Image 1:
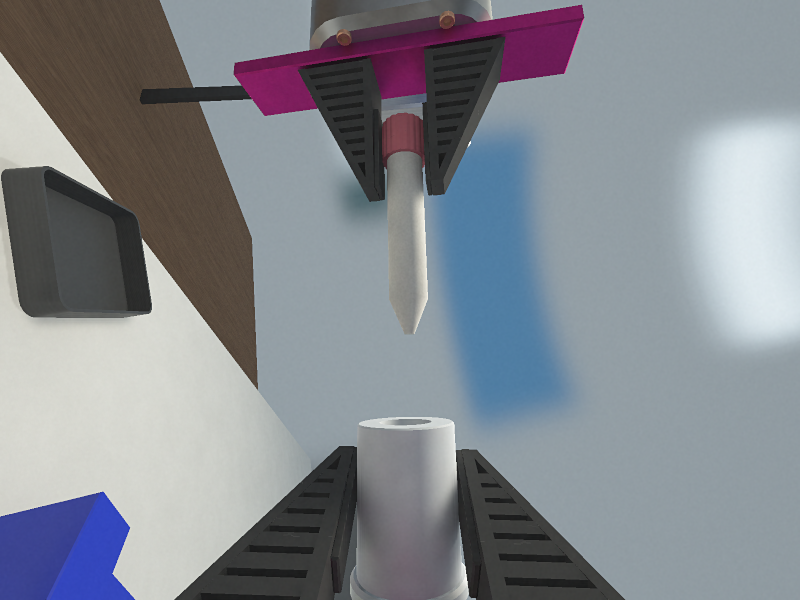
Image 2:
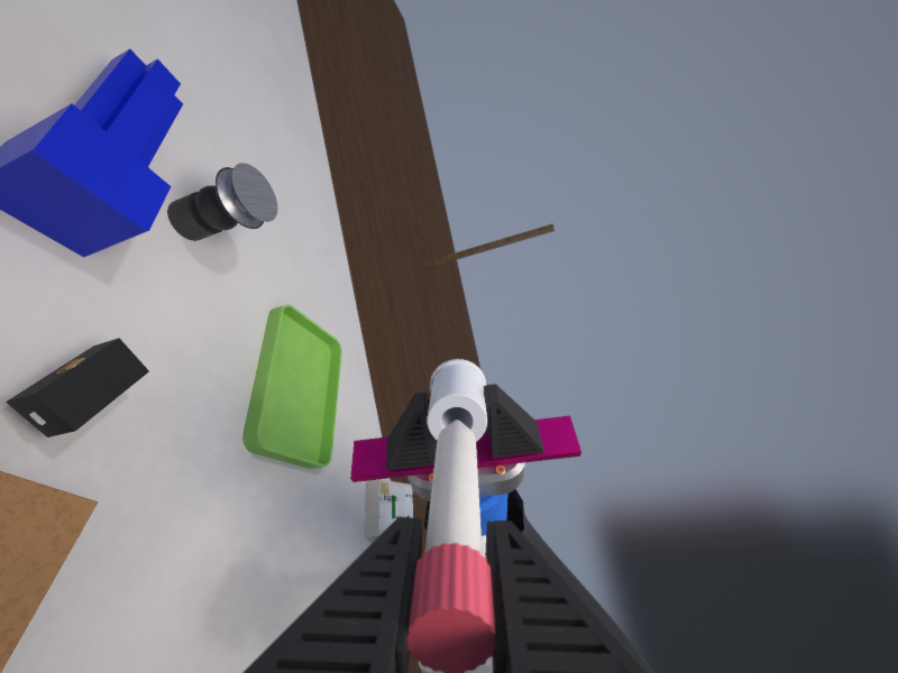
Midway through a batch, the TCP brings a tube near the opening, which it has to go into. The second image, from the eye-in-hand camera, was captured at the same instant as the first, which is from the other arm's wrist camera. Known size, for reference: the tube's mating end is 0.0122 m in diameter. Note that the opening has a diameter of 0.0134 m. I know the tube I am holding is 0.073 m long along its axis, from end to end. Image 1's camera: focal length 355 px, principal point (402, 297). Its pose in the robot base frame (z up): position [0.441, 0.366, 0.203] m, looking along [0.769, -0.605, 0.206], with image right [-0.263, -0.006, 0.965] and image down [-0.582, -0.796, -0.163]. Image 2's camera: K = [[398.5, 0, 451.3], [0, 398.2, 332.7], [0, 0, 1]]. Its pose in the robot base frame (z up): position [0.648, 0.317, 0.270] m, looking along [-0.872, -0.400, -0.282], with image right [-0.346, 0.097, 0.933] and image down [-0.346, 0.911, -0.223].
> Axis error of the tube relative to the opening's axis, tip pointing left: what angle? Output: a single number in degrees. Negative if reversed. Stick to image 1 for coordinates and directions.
0

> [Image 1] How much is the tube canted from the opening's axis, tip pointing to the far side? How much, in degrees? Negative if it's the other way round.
0

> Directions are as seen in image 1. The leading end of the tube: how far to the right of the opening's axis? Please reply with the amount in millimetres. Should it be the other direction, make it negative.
1.8

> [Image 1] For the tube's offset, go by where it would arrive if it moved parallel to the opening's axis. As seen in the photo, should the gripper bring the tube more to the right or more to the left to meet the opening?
It should bring it more to the left.

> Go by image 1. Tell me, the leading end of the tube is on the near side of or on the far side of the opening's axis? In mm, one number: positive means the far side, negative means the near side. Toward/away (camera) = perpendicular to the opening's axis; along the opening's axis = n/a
12.5
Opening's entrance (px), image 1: (405, 421)
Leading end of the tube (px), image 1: (409, 334)
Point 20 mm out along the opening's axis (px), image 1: (403, 343)
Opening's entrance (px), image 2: (457, 421)
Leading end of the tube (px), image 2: (456, 424)
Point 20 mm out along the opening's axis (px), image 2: (456, 449)
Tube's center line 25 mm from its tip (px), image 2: (455, 468)
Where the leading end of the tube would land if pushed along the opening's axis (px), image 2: (457, 393)
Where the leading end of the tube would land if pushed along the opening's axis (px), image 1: (411, 416)
